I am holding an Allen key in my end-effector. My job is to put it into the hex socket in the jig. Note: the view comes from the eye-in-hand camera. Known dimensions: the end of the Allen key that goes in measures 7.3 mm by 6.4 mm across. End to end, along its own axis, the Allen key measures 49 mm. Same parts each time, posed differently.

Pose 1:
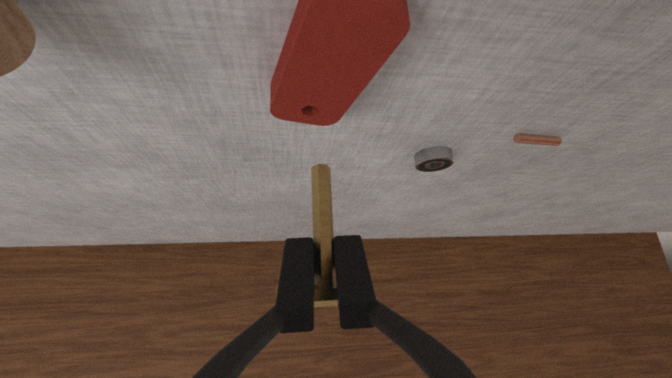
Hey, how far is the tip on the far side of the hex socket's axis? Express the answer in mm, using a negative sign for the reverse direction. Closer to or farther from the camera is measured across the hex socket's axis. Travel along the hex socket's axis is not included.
-2.0
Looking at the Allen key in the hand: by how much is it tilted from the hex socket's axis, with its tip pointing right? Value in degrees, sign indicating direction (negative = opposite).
0
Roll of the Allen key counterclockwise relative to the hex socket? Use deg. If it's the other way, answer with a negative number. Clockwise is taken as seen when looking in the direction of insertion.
7
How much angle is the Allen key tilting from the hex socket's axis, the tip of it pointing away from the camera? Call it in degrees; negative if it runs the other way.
0
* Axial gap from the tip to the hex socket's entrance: 25.0 mm

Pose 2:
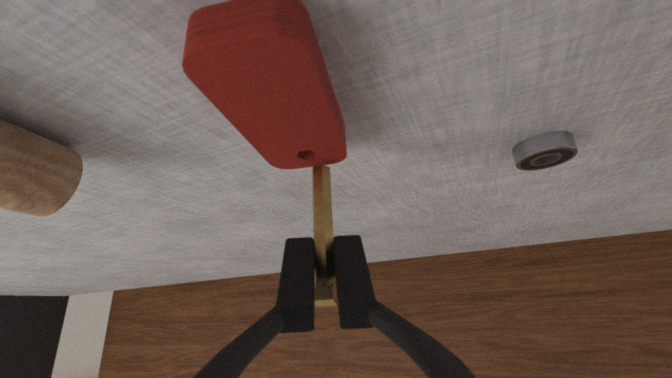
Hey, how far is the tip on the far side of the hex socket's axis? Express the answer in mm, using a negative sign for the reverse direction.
6.3
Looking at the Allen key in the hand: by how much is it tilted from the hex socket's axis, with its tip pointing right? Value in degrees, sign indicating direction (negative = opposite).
0
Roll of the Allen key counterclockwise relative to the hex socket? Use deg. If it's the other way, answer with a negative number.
9
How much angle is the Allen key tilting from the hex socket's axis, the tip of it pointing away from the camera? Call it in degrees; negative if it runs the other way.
0
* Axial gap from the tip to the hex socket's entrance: 2.4 mm

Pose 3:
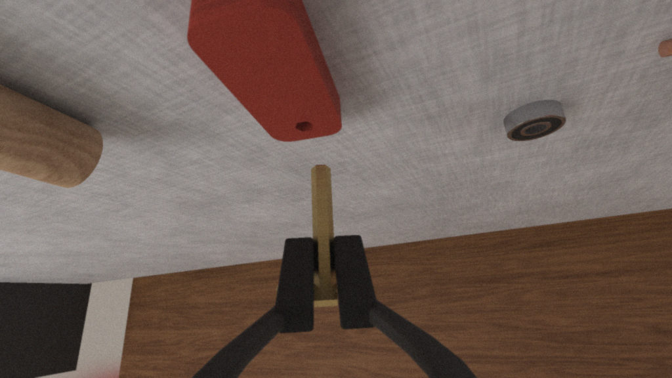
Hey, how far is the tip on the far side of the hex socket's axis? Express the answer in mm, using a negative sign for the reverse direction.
0.6
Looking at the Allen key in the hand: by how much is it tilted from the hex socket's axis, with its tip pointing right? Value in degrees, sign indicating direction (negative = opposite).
0
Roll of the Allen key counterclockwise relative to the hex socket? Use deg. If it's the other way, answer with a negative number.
-15
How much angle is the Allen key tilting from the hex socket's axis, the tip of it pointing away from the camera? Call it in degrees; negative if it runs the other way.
1
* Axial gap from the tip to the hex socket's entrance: 17.1 mm

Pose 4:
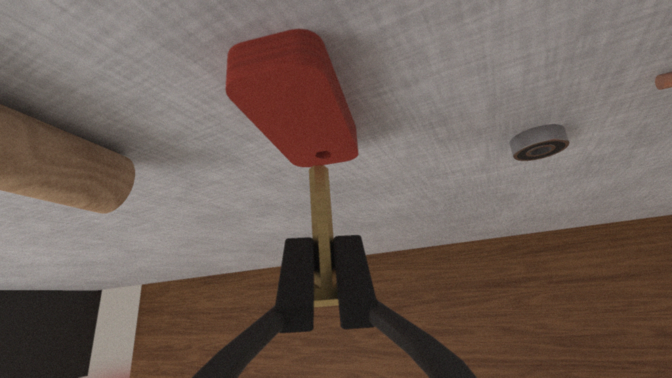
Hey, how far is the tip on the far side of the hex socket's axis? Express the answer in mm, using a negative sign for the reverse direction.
-10.5
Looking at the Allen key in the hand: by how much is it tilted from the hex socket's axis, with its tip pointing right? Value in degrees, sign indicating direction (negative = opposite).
-1
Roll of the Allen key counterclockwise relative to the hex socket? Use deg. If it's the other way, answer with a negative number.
-19
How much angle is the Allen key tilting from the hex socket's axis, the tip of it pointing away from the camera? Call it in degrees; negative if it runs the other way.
1
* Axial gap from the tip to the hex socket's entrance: 10.2 mm
